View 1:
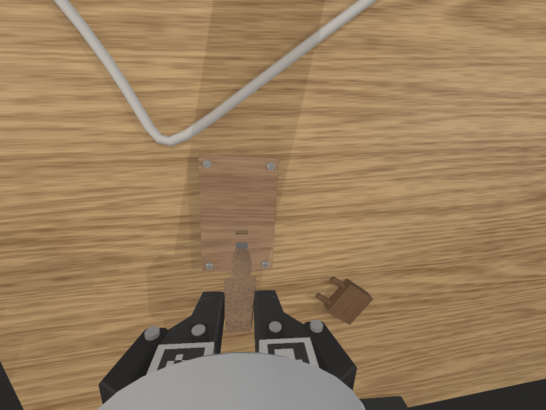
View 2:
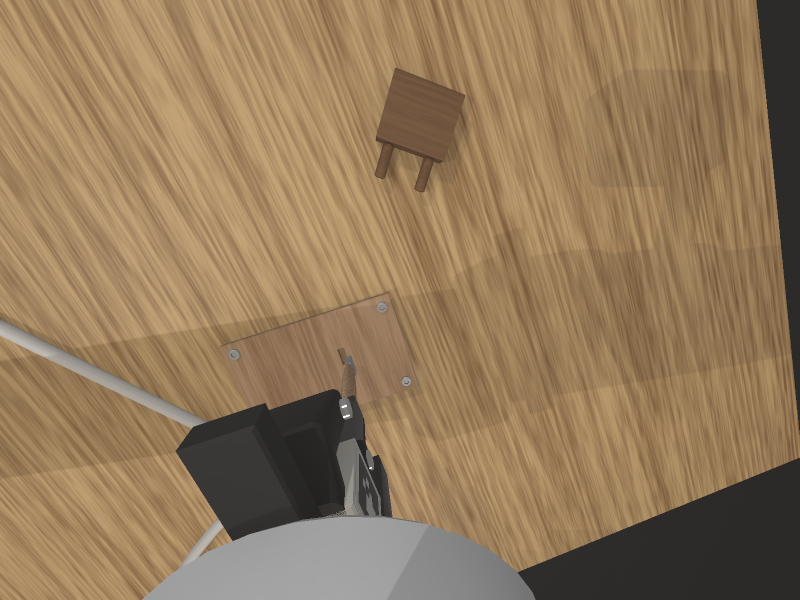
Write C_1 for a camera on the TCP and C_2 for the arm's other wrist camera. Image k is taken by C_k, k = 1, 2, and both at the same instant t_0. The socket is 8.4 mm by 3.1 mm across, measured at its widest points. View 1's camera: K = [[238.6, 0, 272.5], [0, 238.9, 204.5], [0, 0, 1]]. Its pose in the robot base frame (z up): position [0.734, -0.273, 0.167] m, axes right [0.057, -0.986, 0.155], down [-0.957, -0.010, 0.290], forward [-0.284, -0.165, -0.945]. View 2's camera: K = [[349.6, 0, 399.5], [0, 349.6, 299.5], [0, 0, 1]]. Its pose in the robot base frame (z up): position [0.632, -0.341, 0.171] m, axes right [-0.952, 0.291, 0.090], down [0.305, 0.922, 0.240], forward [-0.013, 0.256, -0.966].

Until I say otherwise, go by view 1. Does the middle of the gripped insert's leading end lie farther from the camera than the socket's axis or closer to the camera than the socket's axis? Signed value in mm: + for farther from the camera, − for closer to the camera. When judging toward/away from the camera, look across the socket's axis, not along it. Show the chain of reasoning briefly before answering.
View 1: tip at (242, 243), socket at (241, 232)
View 2: tip at (351, 360), socket at (343, 356)
Let g be the gap along the axis, d the offset away from view 1's camera, and s the offset to the right in view 1
s ≈ -0.4 mm
In view 1 it looks 7.3 mm out along the axis: 0.4 g + 0.92 d = 7.3
In view 2 it looks 1.3 mm out along the axis: 0.4 g - 0.5 d - 0.77 s = 1.3
Solving: g = 8.0 mm, d = 4.4 mm
So: 4.4
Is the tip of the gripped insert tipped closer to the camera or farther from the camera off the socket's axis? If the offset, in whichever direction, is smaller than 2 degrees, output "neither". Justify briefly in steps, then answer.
If it were straight, the gripped insert would be seen about 26° from end-on
It's seen about 26° from end-on
Its back end leans 26 - 26 = 0°
So: neither
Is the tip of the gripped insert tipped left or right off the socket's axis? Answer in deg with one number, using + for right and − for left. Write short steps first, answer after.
Tip at (242, 243)
50 mm back along its center line: (240, 288)
If it were straight, that would be at (245, 288)
The difference has a component of 5.2 px left
At about 2.05 px/mm, that's 5.2 / 2.05 = 2.5 mm
Its back end leans asin(2.5 / 50) = 3° that way, so its tip points right
So: 3
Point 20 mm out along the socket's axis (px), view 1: (242, 245)
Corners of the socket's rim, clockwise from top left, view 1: (235, 230), (247, 230), (247, 234), (235, 234)
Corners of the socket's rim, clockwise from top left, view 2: (337, 350), (343, 348), (349, 363), (343, 365)
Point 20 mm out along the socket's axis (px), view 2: (340, 374)
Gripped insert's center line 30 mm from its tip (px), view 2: (349, 395)
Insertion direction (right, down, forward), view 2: [-0.09, -0.24, 0.97]
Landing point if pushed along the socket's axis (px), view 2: (351, 353)
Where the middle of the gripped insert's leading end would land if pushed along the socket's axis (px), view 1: (241, 238)
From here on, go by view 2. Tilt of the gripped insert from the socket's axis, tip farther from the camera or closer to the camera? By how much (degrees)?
Closer, 3 degrees
